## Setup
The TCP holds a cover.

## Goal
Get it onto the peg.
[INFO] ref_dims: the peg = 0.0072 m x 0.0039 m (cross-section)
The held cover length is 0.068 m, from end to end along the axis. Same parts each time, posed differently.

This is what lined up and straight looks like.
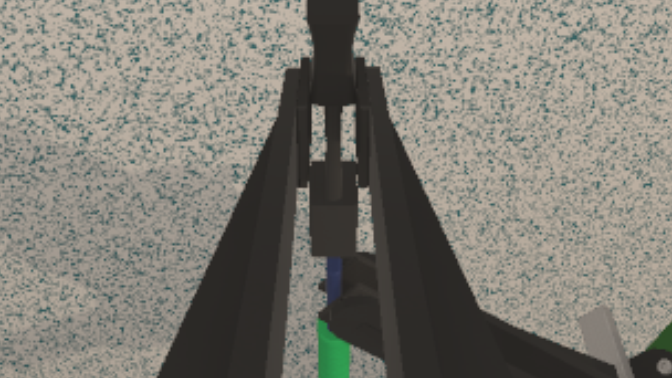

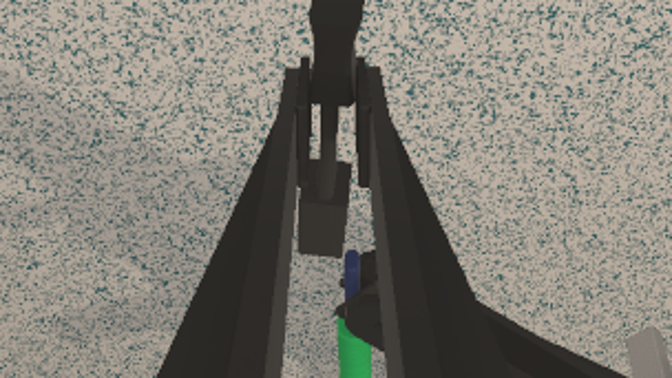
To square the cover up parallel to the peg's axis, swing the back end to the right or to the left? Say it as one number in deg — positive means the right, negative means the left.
-5

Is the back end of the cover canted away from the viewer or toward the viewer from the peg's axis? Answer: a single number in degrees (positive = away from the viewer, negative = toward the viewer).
-1

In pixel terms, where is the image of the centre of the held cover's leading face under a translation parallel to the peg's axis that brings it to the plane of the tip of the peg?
(324, 256)

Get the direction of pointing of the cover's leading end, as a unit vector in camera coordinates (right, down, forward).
[-0.04, 0.78, 0.63]

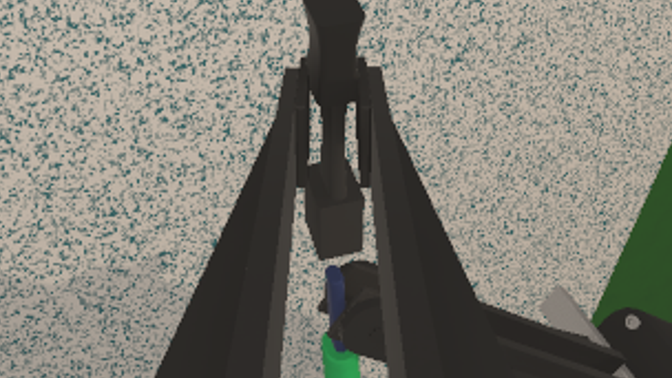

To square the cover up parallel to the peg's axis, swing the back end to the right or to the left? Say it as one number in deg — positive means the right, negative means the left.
-3

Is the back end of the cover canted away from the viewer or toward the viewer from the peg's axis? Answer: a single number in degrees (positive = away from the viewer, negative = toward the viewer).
-8

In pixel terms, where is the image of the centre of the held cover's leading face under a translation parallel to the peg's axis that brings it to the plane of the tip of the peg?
(335, 268)

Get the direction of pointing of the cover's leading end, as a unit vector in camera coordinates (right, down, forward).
[0.02, 0.78, 0.62]

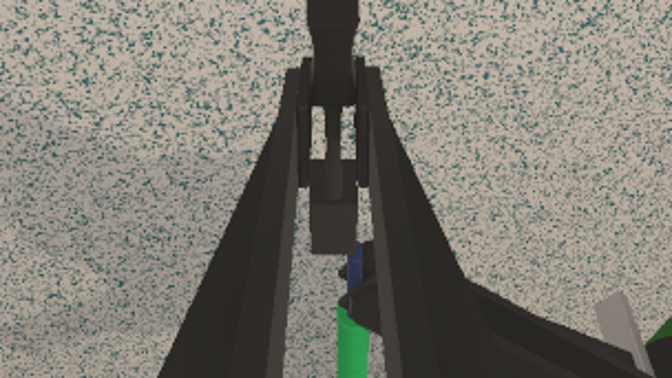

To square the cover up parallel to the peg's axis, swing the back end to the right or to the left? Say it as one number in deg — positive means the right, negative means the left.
0

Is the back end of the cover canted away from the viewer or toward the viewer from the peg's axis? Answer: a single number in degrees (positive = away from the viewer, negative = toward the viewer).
0

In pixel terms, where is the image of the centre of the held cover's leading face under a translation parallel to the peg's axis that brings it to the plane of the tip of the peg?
(333, 251)

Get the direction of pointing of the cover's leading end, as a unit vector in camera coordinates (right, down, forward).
[0.02, 0.77, 0.64]
